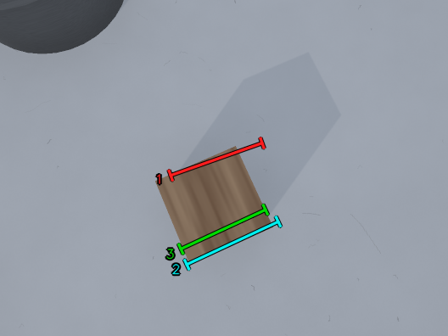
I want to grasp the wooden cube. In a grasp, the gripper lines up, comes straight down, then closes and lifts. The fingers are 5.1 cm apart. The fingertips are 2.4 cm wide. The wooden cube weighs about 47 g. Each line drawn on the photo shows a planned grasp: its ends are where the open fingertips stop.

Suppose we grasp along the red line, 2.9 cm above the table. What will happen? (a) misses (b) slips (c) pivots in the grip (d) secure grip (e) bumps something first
e
